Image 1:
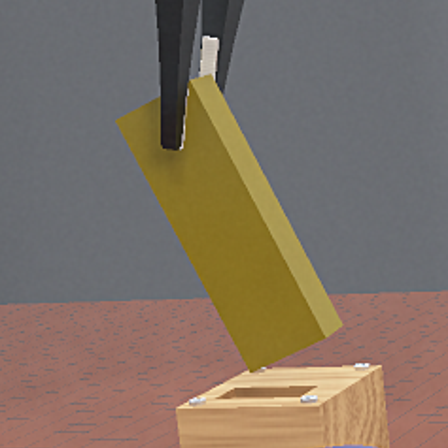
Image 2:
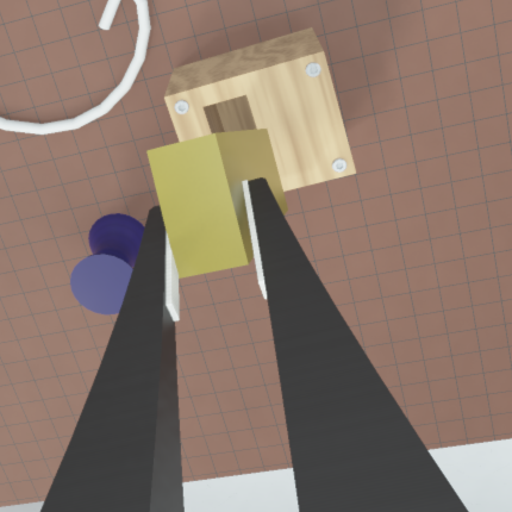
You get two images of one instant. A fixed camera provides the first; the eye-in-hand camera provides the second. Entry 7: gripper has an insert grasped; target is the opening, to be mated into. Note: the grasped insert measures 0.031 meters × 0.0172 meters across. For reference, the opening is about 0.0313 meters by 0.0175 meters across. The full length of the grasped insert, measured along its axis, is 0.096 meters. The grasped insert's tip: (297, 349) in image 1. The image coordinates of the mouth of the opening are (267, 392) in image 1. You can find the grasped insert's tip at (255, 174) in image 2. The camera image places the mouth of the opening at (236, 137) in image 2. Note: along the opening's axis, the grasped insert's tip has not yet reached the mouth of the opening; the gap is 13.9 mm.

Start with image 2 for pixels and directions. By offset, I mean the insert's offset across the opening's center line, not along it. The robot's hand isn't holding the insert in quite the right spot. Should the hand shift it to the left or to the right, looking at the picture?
It should shift it to the left.
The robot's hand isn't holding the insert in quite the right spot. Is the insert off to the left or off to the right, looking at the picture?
It's off to the right.
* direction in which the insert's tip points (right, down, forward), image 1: [0.45, 0.88, 0.15]
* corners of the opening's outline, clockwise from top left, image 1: (214, 398), (235, 387), (319, 385), (300, 397)
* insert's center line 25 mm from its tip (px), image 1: (262, 284)
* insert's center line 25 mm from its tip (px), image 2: (244, 180)
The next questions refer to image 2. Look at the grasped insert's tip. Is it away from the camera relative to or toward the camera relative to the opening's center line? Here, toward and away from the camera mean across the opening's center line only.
away
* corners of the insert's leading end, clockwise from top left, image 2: (222, 139), (267, 128), (288, 209), (243, 219)
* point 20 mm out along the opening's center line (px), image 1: (260, 335)
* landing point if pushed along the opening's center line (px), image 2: (254, 159)
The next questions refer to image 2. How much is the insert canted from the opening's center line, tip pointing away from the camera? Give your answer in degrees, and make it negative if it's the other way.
20.3
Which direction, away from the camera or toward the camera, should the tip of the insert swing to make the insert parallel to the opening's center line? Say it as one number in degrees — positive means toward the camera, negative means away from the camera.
20.3
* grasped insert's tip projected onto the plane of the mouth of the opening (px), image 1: (301, 388)
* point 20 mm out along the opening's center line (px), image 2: (236, 157)
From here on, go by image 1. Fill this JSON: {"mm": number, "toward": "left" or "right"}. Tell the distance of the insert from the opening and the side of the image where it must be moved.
{"mm": 11.7, "toward": "left"}
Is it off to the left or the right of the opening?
right
